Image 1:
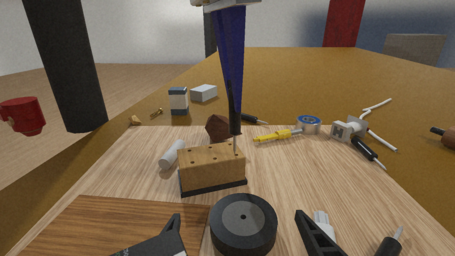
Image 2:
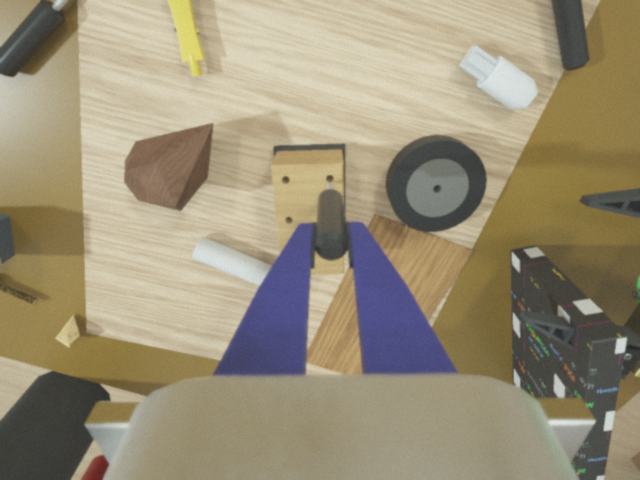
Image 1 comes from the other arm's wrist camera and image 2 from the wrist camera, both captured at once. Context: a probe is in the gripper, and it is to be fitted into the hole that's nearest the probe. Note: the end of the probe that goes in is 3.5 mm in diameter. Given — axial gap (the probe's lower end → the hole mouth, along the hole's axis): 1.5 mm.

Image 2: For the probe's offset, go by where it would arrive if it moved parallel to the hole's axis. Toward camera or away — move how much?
1.8 mm toward the camera.

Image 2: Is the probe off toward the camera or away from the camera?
away from the camera
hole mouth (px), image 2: (329, 178)
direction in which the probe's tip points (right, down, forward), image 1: [0.01, 0.90, 0.43]
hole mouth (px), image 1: (236, 154)
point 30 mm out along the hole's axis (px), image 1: (236, 130)
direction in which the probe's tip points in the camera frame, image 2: [0.02, -0.46, 0.89]
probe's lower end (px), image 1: (234, 154)
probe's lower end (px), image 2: (330, 182)
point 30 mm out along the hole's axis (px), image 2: (330, 198)
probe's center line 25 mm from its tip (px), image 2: (330, 199)
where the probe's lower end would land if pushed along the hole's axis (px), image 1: (234, 155)
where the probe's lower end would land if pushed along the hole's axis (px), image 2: (330, 181)
